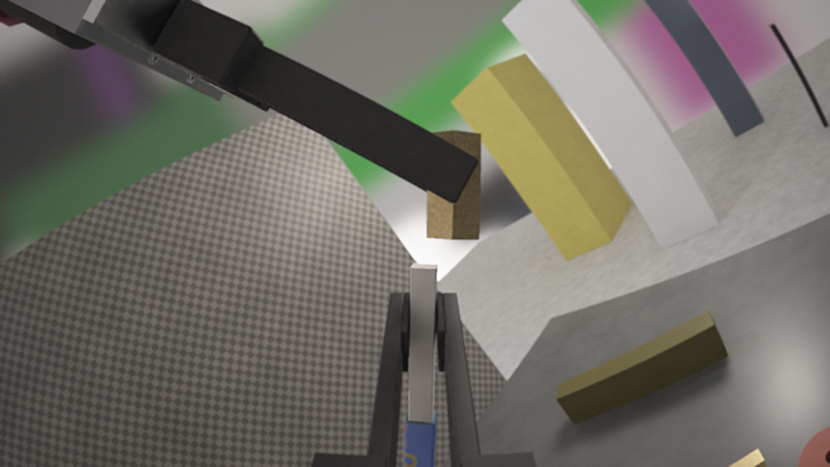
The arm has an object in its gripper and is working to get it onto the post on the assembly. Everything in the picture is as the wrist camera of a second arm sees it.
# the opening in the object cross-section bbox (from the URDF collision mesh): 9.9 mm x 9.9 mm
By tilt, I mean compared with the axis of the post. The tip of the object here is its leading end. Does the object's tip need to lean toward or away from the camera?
It needs to lean away from the camera.
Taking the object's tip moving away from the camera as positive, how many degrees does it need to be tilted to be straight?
5°
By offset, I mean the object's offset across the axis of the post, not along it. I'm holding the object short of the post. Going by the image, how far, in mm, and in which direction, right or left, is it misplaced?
10 mm, right
